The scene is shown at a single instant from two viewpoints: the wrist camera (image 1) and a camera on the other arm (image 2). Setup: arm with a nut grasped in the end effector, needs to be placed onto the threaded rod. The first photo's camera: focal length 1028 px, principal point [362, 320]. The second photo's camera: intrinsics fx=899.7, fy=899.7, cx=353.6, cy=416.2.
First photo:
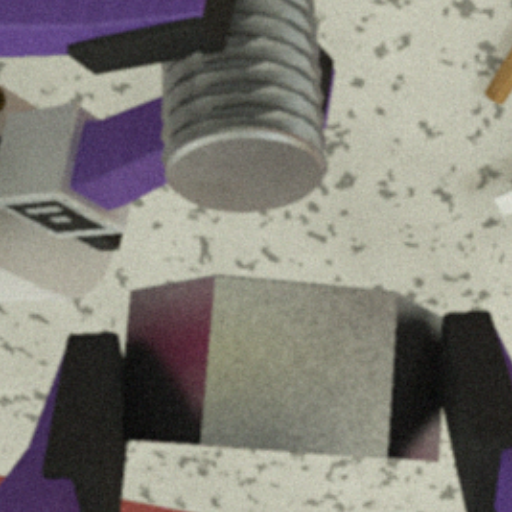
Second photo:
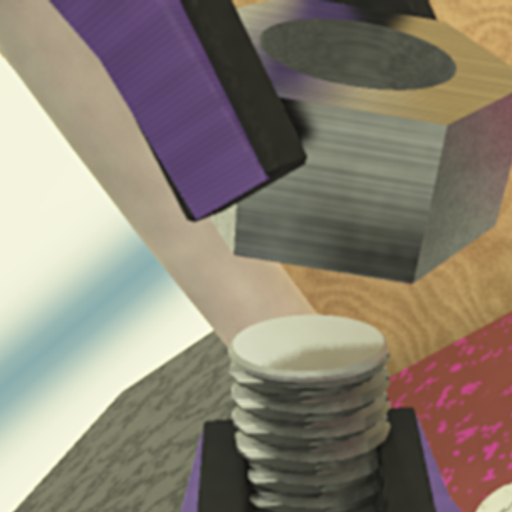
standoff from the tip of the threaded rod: 15.9 mm
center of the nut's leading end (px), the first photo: [292, 304]
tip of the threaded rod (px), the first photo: [246, 177]
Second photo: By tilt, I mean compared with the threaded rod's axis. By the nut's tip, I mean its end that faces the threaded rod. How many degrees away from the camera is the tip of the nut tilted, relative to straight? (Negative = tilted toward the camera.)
14°
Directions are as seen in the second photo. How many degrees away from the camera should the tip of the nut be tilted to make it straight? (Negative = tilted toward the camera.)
-14°
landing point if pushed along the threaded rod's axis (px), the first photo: [285, 183]
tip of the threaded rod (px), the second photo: [308, 340]
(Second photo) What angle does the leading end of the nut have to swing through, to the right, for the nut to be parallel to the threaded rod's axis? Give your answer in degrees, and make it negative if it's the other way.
+8
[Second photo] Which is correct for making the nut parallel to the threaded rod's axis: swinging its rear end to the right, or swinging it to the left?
left
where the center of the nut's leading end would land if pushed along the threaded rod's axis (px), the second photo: [339, 330]
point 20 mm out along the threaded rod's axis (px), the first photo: [253, 334]
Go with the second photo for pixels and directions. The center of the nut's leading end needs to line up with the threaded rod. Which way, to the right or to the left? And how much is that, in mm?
left, 3.8 mm
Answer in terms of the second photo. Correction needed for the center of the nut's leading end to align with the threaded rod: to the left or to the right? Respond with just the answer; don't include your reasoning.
left
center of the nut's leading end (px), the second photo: [337, 201]
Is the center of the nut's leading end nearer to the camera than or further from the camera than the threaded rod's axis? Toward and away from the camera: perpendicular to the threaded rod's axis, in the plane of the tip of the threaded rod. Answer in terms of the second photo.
further
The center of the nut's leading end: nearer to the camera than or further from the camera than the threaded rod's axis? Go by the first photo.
further
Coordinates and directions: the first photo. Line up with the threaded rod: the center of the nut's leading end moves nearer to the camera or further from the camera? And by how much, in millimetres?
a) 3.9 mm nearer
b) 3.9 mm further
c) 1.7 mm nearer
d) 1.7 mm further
c
